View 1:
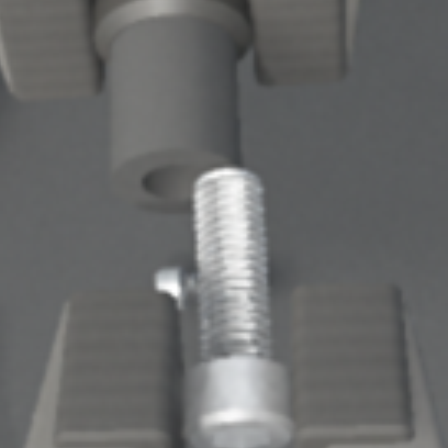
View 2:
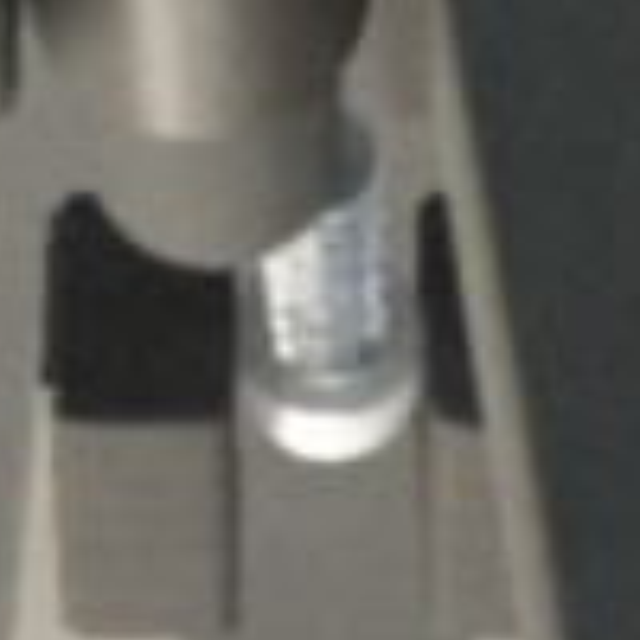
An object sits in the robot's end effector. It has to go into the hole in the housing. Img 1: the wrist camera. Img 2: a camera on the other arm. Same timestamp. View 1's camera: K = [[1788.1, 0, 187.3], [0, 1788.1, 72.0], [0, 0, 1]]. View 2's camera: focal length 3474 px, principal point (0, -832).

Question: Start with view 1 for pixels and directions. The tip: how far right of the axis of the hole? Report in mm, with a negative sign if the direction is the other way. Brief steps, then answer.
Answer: Tip at (228, 184), hole at (176, 182)
Gap along the axis ≈ 0.7 mm
Pushed straight in, it lands at (228, 177)
Its miss has a component of 51.6 px right
Scale that way ≈ 11.35 px/mm
Offset = 51.6 / 11.35 = 4.5 mm
Answer: 4.5
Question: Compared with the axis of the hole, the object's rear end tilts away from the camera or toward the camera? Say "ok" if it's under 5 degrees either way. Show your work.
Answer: If it were straight, the object would be seen about 60° from end-on
It's seen about 61° from end-on
Its rear end leans 61 - 60 = 1° away from the camera, so its tip points toward the camera
Answer: ok
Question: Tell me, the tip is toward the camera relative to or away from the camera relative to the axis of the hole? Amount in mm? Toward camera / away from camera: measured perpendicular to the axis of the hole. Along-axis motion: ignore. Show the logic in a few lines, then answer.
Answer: View 1: tip at (228, 184), hole at (176, 182)
View 2: tip at (316, 158), hole at (215, 146)
Let g be the gap along the axis, d the offset away from view 1's camera, and s the offset to the right in view 1
s ≈ 4.5 mm
In view 1 it looks 0.3 mm out along the axis: 0.87 g + 0.5 d - 0.01 s = 0.3
In view 2 it looks 0.9 mm out along the axis: 0.45 g - 0.89 d + 0.03 s = 0.9
Solving: g = 0.7 mm, d = -0.5 mm
Answer: Toward, 0.5 mm
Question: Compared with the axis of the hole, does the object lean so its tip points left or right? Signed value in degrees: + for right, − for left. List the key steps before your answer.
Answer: Tip at (228, 184)
20 mm back along its center line: (238, 398)
If it were straight, that would be at (237, 398)
The difference has a component of 1.3 px right
At about 12.24 px/mm, that's 1.3 / 12.24 = 0.1 mm
Its rear end leans asin(0.1 / 20) = 0° that way
Answer: 0
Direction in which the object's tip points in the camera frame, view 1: [-0.03, -0.84, 0.54]
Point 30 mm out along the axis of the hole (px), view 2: (241, 416)
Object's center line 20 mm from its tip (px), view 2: (328, 341)
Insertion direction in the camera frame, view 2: [-0.09, -0.67, -0.73]
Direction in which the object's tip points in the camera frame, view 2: [-0.10, -0.67, -0.74]
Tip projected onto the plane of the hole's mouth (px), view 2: (316, 151)
